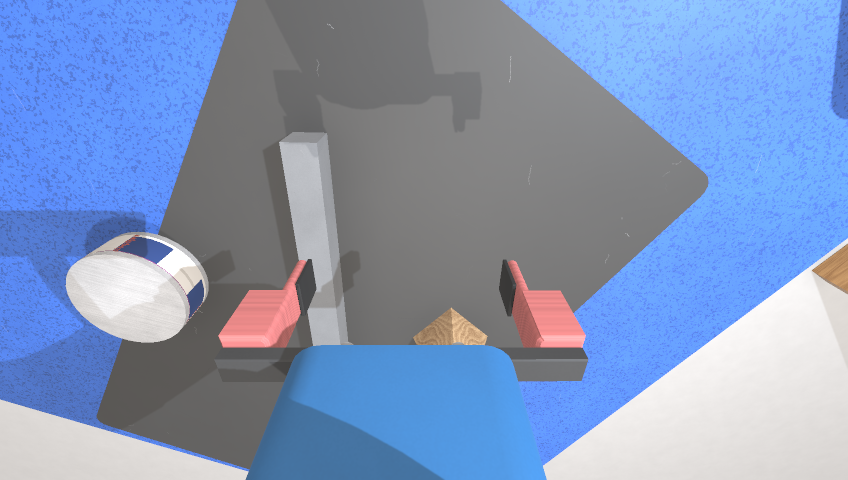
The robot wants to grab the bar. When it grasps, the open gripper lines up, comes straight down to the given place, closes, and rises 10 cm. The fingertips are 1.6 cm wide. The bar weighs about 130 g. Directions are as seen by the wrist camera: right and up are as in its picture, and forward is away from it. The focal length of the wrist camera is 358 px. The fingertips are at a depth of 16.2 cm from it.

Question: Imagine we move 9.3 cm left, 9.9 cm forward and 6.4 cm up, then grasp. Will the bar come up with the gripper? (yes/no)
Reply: yes

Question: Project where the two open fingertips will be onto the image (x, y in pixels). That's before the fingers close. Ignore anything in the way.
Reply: (227, 172) and (343, 173)

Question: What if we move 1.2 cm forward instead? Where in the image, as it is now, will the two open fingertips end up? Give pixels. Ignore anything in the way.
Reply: (322, 271) and (495, 271)

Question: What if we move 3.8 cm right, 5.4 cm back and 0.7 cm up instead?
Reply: (385, 268) and (662, 269)

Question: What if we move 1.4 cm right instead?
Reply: (346, 273) and (532, 274)

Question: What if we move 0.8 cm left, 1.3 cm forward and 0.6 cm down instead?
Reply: (305, 283) and (478, 284)
